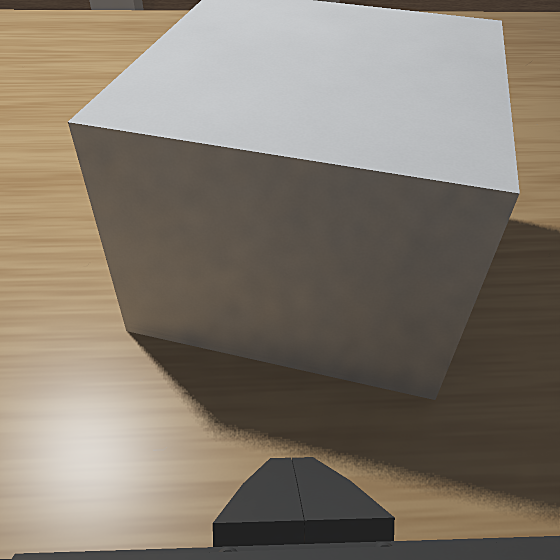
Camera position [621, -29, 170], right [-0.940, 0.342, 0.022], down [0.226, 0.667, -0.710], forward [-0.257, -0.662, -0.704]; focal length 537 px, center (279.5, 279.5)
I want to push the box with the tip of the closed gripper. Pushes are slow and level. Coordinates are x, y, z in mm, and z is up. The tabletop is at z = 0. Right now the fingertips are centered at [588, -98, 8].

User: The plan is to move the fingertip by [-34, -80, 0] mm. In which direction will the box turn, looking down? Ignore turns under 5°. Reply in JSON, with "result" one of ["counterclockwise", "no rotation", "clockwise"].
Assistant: {"result": "no rotation"}

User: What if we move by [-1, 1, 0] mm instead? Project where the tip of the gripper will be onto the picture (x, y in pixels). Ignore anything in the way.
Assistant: [294, 478]

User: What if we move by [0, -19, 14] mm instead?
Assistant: [272, 405]

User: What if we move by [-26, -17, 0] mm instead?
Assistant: [345, 409]
